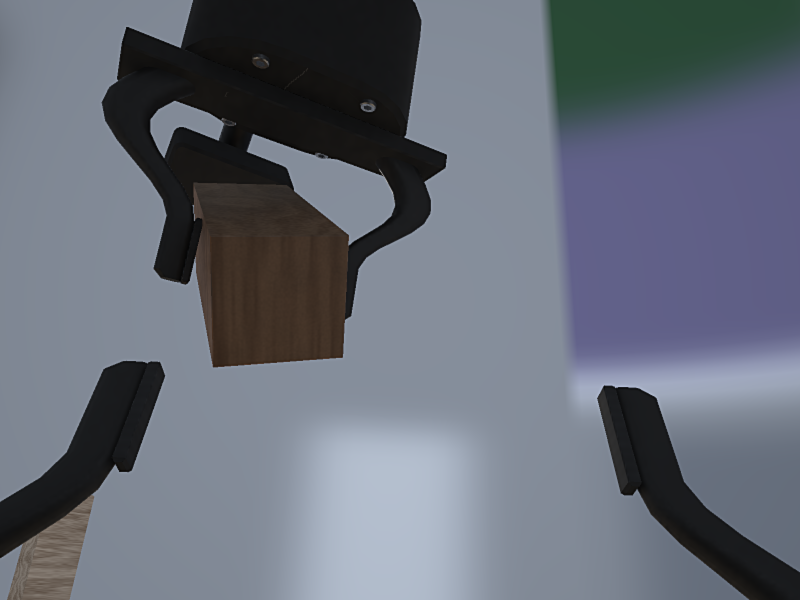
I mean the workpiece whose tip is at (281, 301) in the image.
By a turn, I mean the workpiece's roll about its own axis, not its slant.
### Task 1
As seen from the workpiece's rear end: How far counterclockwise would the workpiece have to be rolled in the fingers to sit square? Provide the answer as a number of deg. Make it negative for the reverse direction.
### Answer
17

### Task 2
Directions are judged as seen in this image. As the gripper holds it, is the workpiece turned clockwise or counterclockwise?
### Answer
counterclockwise
